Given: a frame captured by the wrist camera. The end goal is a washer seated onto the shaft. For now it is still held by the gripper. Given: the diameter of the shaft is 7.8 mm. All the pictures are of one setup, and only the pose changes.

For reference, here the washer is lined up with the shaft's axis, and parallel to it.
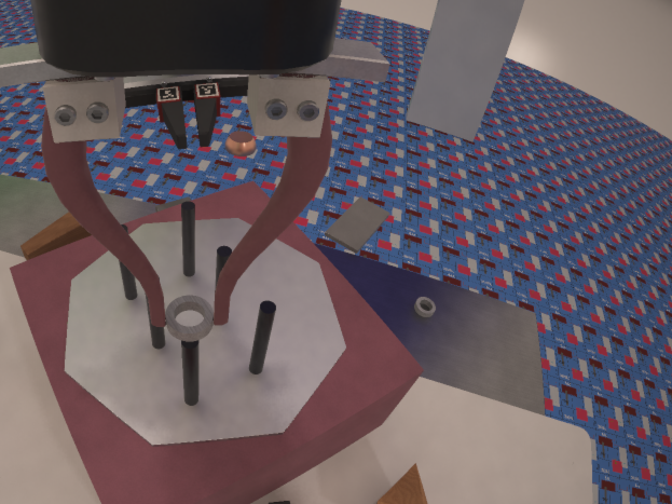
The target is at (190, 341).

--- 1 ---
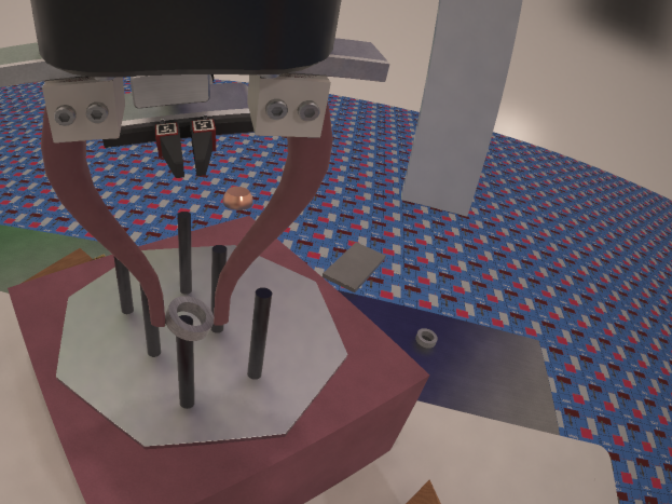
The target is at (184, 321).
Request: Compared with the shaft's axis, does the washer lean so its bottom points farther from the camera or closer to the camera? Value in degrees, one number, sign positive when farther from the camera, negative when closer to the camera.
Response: 6
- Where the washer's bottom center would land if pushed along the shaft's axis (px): (187, 329)

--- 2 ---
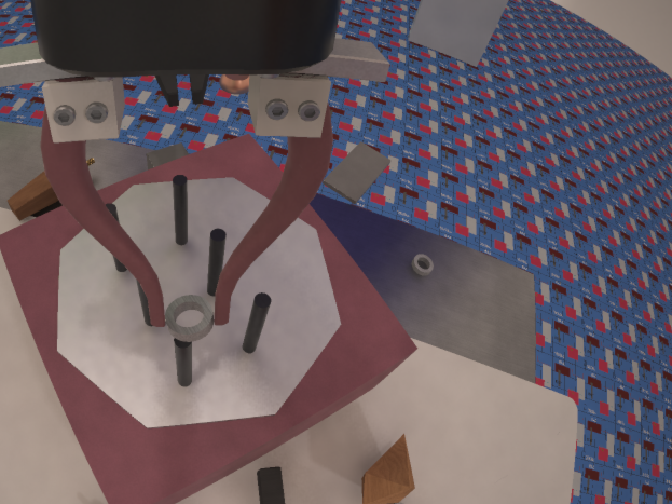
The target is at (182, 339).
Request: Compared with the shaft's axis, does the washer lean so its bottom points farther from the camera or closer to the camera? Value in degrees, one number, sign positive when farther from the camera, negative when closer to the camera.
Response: -9
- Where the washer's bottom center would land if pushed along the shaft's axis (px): (190, 332)

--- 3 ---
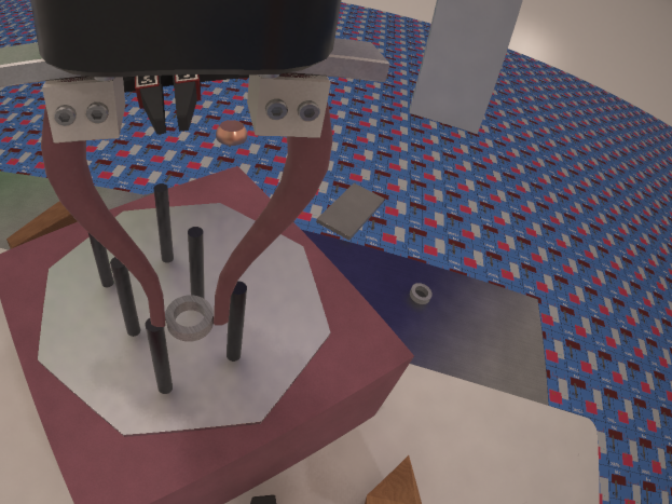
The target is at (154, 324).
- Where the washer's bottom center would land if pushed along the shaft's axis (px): (190, 324)

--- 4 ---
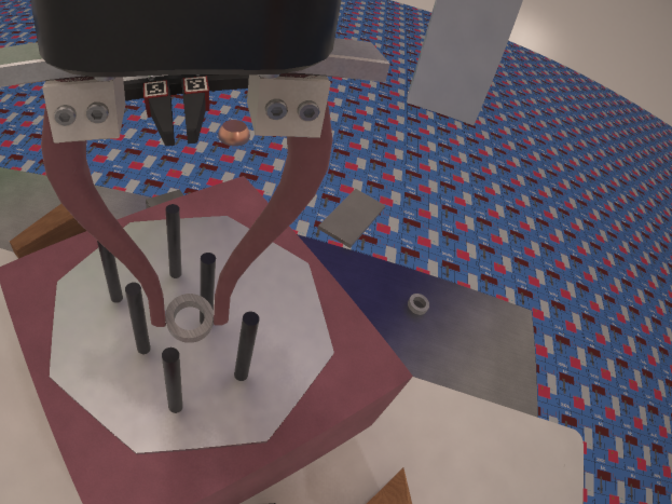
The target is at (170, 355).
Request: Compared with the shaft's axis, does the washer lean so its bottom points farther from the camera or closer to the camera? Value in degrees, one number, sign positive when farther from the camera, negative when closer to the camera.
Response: 11
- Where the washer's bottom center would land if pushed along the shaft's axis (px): (190, 340)

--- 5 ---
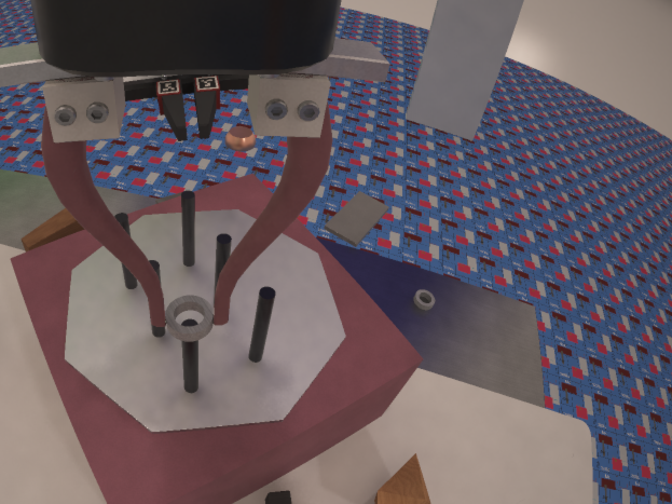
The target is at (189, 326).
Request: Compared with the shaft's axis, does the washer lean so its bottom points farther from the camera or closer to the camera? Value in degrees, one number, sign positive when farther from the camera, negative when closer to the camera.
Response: 0
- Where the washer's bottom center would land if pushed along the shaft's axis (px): (190, 337)

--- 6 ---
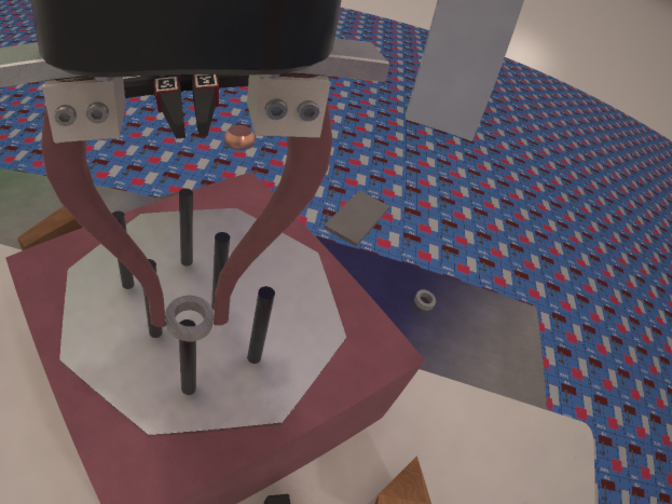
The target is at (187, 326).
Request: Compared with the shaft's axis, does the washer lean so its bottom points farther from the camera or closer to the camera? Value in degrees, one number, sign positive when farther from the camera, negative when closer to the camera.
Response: 0
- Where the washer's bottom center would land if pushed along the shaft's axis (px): (189, 332)

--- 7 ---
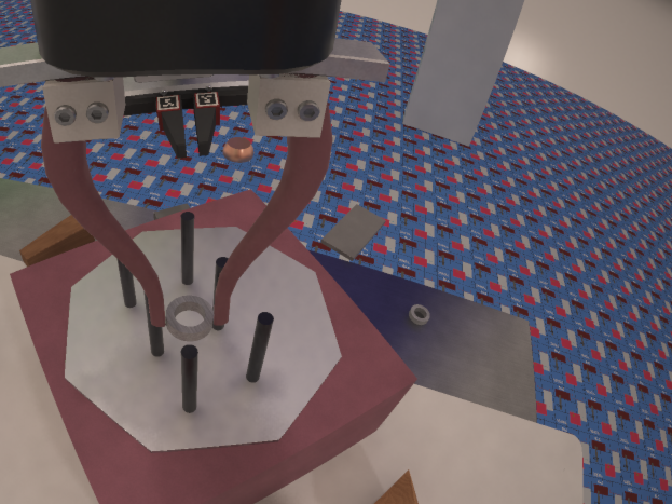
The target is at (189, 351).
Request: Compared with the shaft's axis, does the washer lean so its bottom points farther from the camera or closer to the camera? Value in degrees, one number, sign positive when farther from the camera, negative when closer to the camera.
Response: 0
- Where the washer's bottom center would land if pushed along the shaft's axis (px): (189, 349)
